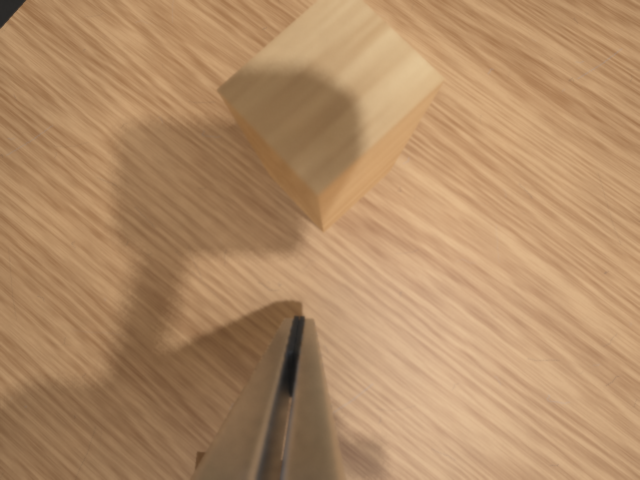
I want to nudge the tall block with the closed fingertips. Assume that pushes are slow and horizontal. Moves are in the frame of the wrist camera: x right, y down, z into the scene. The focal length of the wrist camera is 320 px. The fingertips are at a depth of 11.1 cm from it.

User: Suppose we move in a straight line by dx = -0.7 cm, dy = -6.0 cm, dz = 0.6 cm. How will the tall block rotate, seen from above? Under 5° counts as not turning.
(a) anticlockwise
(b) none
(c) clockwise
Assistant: c

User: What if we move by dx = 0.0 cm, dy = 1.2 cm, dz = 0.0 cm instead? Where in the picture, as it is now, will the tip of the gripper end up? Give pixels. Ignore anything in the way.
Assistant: [301, 370]
